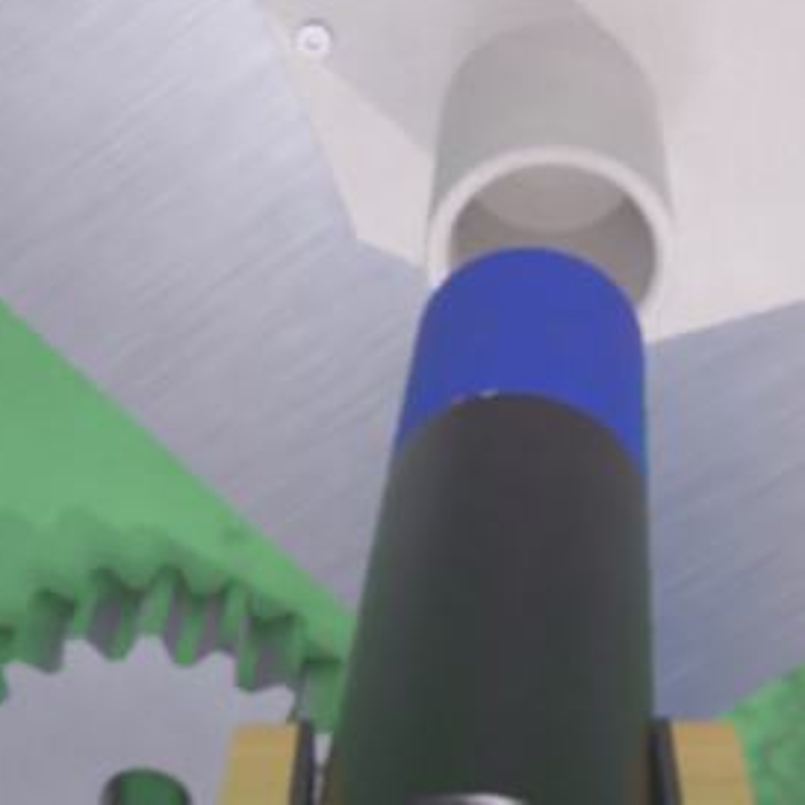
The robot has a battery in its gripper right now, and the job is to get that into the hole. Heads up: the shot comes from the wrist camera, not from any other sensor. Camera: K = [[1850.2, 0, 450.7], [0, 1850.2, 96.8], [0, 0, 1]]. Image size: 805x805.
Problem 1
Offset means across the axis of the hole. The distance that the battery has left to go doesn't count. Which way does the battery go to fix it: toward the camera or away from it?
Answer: Away from the camera, 6.1 mm.
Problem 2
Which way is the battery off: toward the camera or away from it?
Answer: Toward the camera, 6.1 mm.
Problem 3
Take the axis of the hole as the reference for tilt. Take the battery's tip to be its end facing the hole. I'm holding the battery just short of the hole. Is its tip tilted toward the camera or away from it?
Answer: Away from the camera.
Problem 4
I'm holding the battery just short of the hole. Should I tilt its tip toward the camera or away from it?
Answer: Toward the camera.
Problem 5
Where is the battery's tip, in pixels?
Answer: (529, 348)
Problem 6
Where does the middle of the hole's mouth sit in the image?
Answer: (550, 262)
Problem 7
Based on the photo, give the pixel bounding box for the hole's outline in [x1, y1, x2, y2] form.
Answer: [446, 167, 656, 352]
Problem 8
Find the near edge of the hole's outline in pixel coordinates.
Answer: (551, 167)
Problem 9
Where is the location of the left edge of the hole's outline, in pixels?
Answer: (445, 261)
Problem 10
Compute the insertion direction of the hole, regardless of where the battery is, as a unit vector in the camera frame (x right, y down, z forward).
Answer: [0.05, -0.40, 0.92]
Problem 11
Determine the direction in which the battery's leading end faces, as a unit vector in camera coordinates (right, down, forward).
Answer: [0.08, -0.36, 0.93]
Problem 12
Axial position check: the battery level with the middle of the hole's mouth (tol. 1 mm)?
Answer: no
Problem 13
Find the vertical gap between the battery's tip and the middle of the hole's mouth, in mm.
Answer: 27.8
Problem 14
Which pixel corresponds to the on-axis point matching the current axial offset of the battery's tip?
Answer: (552, 405)
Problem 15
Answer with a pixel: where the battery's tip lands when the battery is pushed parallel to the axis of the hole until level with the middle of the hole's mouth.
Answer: (531, 210)
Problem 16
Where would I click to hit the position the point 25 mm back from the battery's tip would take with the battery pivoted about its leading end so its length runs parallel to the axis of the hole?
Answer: (527, 513)
